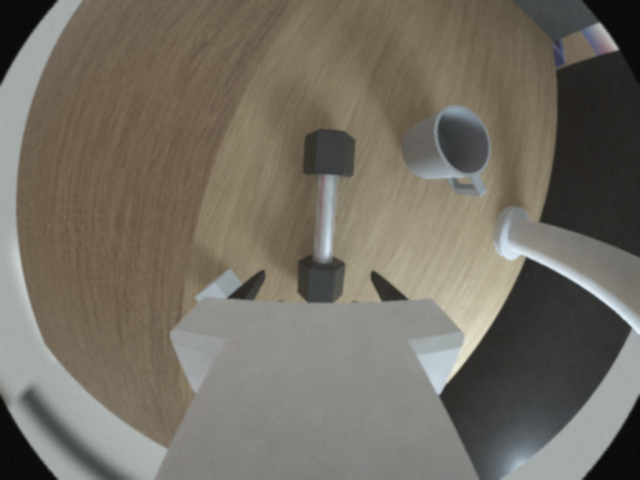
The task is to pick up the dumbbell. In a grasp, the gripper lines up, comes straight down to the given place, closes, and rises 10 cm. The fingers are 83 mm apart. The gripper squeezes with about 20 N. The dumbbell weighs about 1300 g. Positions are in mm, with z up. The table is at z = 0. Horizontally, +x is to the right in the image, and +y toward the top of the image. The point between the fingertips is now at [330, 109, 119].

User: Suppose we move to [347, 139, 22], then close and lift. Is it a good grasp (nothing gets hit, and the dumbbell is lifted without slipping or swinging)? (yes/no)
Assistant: yes

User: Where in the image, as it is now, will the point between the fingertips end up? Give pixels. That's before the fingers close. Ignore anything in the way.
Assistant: [332, 219]

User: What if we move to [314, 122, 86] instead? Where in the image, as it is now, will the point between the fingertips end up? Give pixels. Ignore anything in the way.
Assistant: [301, 247]

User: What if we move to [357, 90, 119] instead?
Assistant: [351, 295]

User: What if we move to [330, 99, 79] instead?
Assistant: [318, 268]

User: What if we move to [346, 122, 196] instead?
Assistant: [354, 312]
